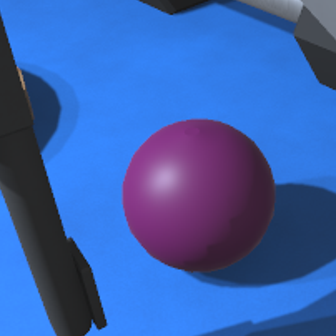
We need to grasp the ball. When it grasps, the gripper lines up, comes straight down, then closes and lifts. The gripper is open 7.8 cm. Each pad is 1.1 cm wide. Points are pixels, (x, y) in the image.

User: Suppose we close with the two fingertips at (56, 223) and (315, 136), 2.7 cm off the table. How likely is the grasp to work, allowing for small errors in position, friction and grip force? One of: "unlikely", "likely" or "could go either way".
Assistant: could go either way
